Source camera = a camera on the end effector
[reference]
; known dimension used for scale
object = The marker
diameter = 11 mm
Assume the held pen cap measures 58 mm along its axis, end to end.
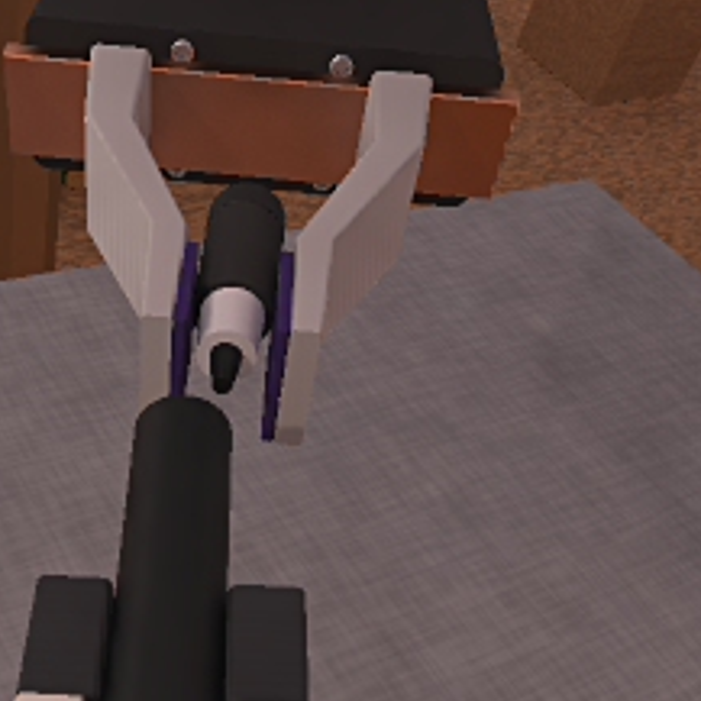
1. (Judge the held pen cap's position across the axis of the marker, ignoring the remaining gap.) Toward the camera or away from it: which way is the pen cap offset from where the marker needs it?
Away

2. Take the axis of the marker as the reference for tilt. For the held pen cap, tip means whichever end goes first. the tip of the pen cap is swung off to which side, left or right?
left

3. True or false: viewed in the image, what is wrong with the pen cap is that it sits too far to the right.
False

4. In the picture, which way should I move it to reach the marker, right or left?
right

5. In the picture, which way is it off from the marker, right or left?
left
